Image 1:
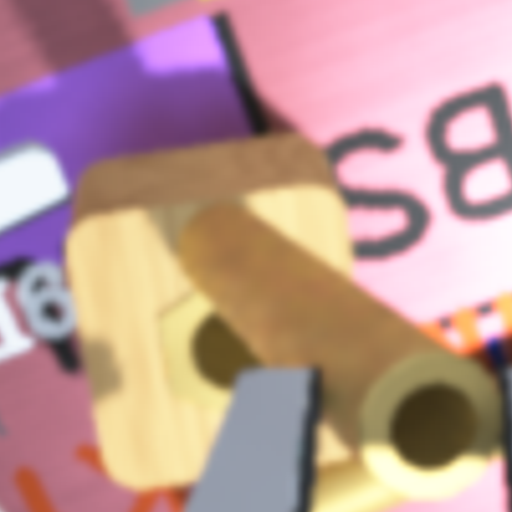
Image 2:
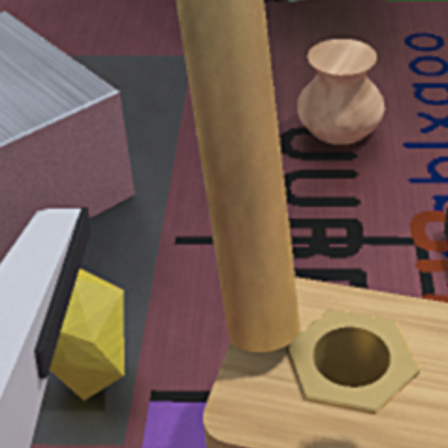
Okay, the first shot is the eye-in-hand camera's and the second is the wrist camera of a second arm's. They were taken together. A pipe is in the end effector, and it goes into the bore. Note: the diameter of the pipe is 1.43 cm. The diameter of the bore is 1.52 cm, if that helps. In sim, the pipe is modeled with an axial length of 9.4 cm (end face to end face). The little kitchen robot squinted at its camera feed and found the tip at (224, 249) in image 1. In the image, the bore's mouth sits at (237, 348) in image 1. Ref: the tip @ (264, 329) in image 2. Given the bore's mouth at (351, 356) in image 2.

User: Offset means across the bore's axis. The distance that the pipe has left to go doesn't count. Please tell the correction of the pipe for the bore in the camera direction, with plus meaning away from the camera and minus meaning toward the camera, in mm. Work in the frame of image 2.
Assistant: -3.9 mm
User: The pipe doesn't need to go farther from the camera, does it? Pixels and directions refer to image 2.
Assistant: No, it doesn't.
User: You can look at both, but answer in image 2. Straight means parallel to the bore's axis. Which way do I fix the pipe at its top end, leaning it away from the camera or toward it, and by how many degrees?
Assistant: Toward the camera, 12.0°
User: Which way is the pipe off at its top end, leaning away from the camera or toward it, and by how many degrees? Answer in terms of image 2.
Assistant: Away from the camera, 12.0°
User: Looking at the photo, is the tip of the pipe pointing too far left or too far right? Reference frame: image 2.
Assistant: It's pointing too far right.
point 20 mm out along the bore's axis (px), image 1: (245, 403)
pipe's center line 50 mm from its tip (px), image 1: (310, 323)
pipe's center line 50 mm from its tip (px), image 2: (232, 93)
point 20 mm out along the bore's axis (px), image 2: (355, 283)
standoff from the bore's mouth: 2.9 mm
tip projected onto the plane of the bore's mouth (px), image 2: (264, 339)
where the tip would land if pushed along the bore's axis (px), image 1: (223, 243)
